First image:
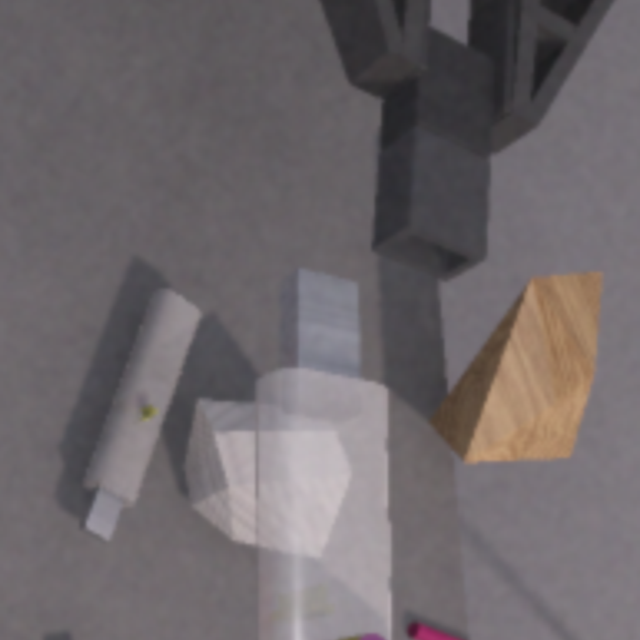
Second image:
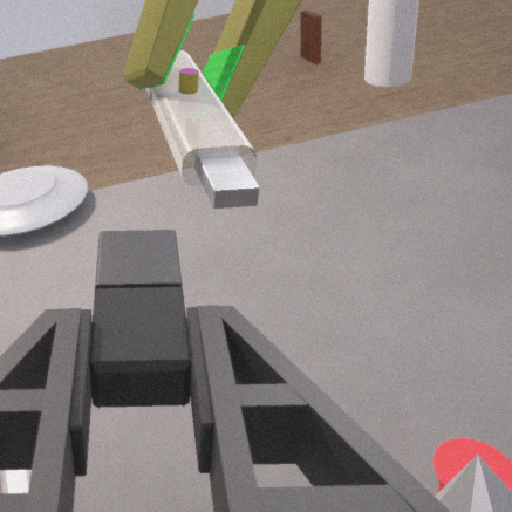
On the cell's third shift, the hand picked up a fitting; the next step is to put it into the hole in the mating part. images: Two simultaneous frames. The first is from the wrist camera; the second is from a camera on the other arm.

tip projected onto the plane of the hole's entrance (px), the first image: (326, 195)
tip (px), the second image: (236, 198)
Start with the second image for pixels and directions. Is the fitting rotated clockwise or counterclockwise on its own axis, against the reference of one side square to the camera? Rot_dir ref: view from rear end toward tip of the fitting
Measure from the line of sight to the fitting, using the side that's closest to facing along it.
counterclockwise
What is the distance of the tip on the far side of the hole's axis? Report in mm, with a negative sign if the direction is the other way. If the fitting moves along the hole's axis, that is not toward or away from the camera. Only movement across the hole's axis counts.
-0.3
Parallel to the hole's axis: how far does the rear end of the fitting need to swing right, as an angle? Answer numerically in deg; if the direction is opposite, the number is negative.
7
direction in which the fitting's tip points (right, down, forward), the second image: [0.13, 0.50, -0.85]
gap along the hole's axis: 10.4 mm
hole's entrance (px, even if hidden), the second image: (137, 250)
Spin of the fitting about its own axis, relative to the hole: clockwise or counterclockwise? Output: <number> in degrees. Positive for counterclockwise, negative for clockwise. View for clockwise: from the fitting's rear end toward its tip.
1
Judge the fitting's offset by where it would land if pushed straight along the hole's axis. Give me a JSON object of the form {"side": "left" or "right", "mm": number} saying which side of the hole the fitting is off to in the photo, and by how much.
{"side": "right", "mm": 17.1}
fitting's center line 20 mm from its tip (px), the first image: (322, 460)
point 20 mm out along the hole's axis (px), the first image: (419, 412)
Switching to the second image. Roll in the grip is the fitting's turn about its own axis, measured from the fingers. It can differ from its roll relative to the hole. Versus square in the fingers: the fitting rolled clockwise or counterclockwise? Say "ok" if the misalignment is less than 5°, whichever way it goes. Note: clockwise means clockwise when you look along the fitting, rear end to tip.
clockwise
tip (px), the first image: (319, 281)
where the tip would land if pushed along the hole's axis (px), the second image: (246, 233)
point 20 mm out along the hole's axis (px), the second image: (136, 187)
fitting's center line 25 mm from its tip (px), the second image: (203, 137)
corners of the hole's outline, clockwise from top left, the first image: (385, 250), (411, 233), (471, 259), (445, 274)
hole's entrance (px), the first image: (428, 254)
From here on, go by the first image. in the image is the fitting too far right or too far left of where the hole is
too far left
